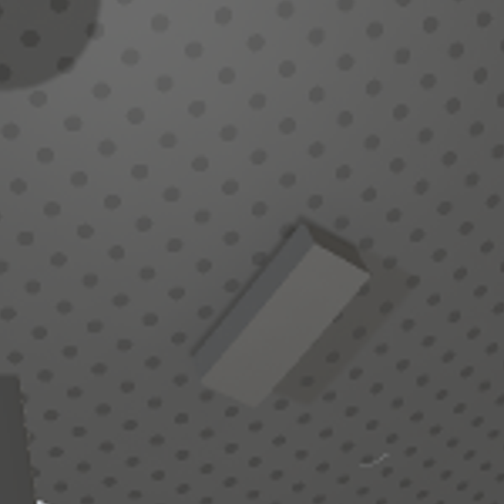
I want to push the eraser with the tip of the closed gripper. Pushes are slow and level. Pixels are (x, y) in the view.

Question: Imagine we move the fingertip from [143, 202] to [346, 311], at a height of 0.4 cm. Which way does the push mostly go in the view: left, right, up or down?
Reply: right

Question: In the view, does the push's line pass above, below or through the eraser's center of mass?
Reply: Above it

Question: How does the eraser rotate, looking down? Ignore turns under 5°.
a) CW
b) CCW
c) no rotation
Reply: a
